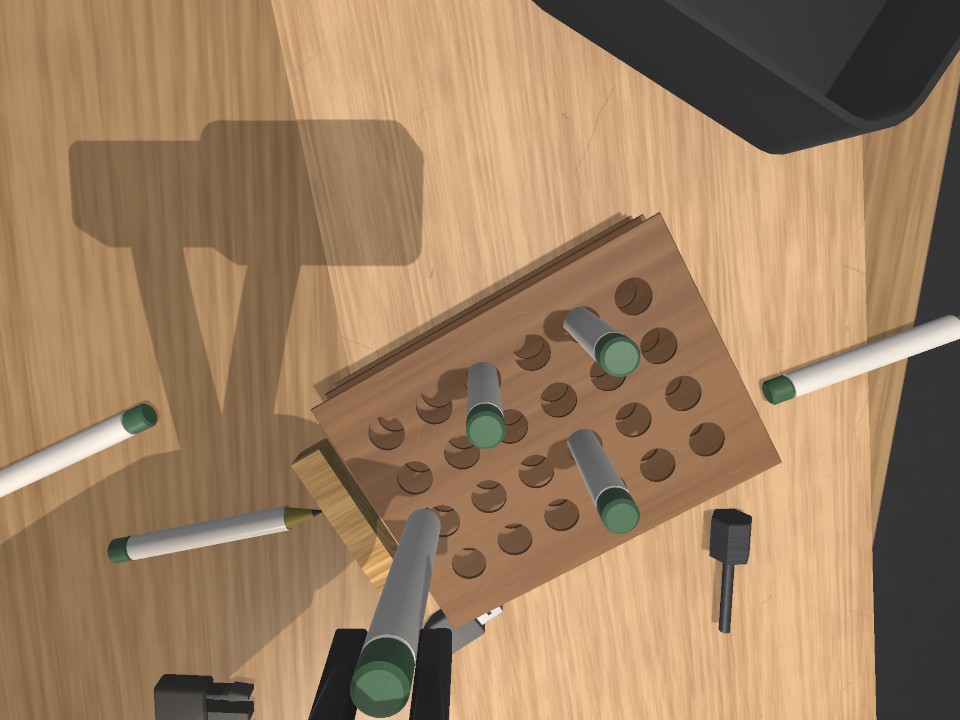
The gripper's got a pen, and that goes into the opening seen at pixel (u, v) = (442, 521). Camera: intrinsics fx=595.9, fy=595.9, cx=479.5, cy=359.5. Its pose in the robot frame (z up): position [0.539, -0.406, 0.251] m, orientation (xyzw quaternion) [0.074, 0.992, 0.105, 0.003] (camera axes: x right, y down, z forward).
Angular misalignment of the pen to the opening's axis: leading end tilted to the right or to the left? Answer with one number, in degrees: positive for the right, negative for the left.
2
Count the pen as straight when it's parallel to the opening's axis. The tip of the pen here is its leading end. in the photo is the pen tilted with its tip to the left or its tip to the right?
right
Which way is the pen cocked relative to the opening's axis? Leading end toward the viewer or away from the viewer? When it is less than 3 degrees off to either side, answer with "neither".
away
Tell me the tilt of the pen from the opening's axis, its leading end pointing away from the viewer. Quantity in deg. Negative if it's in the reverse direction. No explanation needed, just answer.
7
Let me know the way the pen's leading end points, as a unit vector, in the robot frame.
[0.01, 0.12, -0.99]
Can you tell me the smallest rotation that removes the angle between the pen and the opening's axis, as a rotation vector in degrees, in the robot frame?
[-7, 0, 0]
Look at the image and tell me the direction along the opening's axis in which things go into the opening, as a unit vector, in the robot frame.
[0.00, 0.00, -1.00]
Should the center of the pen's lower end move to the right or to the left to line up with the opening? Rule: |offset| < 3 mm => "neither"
right
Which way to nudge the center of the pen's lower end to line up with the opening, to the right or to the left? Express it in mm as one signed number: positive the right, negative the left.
5.7
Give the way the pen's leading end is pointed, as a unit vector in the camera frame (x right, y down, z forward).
[0.00, -0.09, 1.00]
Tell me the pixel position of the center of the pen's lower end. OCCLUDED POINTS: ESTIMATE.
(427, 508)
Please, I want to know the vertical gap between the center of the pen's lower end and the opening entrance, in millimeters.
23.8 mm
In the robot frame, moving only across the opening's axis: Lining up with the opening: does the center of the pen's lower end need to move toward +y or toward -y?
+y
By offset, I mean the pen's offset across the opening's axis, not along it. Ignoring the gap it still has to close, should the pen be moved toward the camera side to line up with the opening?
No
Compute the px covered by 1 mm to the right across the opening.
2.7
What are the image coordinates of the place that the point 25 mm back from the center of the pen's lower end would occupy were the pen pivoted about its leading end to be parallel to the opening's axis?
(421, 547)
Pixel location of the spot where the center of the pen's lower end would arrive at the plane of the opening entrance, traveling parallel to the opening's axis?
(432, 479)
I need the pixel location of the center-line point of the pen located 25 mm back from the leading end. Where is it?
(420, 538)
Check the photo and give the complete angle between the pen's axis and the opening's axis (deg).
7 degrees
